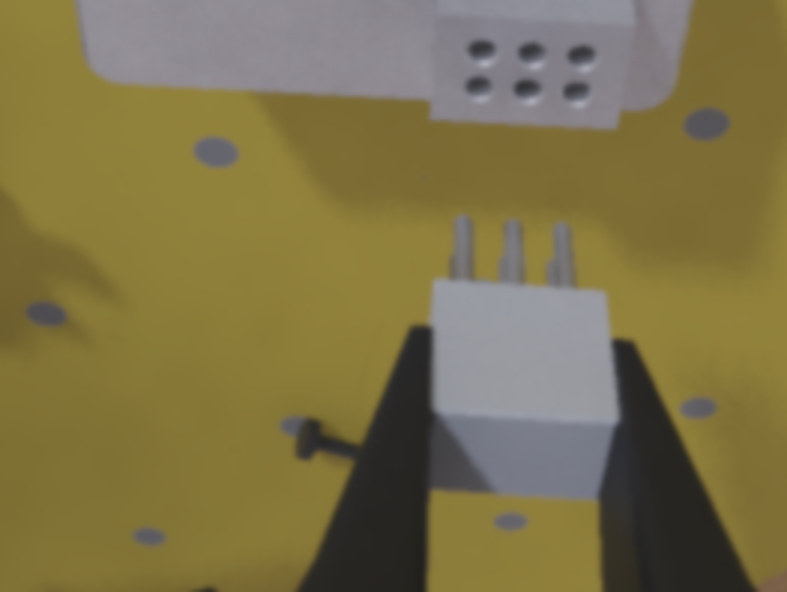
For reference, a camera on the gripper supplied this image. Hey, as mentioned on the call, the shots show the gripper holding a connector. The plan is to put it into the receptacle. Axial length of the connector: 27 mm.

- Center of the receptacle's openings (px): (529, 73)
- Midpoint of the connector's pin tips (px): (510, 244)
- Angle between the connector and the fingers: 6°
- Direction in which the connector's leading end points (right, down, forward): [-0.01, -0.58, 0.81]
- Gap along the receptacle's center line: 10.7 mm
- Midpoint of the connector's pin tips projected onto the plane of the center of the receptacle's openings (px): (508, 168)
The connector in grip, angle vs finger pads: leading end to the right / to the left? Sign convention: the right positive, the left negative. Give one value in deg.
0
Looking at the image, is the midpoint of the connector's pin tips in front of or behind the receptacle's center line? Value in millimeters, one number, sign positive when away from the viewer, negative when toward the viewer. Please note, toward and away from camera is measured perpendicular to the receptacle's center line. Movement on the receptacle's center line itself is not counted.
14.1
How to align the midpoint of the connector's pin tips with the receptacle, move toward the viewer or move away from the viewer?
Toward
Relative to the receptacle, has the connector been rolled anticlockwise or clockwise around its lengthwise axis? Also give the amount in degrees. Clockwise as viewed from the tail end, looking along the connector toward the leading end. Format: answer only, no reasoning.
2° clockwise
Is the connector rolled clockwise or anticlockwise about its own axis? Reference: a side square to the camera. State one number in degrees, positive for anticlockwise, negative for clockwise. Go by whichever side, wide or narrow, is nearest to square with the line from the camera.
-8
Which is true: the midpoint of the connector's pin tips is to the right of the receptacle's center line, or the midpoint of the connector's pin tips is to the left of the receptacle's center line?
Left
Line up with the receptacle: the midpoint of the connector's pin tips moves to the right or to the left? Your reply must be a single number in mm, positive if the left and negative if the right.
-2.4
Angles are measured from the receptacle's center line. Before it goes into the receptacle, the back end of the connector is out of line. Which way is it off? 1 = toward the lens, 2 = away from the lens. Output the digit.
1
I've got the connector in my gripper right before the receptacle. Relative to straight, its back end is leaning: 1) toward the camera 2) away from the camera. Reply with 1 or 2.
1
